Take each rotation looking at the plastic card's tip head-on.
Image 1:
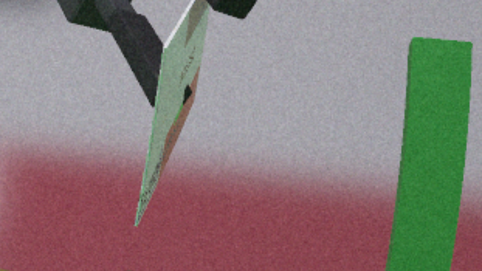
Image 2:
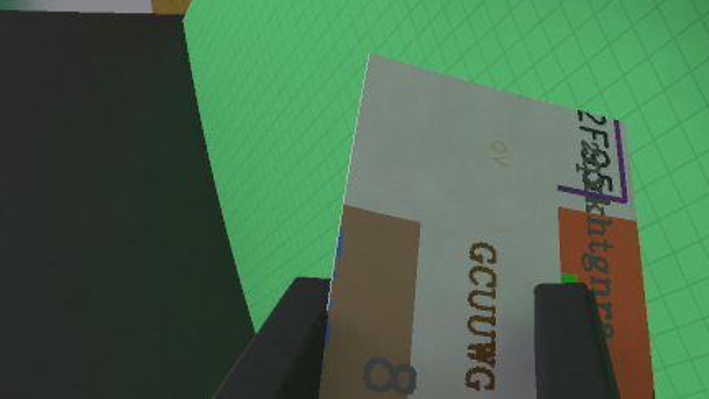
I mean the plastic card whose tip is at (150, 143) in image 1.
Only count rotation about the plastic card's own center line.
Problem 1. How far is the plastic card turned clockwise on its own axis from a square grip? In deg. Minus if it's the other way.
-23.6
